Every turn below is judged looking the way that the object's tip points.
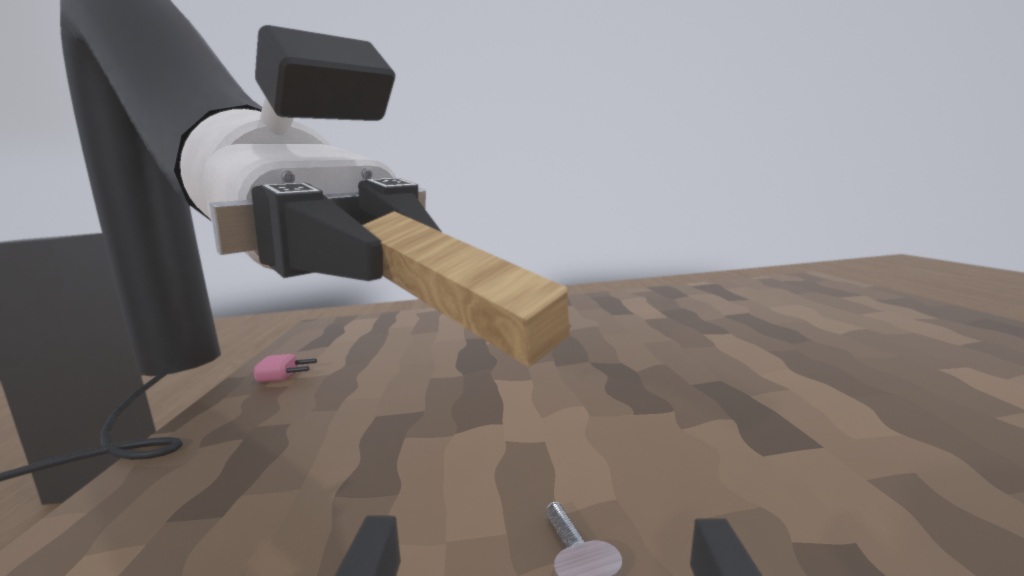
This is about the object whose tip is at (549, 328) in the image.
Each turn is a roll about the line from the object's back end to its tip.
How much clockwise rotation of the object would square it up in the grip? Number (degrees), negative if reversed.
-17
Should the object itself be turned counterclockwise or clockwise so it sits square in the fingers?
Counterclockwise
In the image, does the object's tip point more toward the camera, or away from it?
Toward
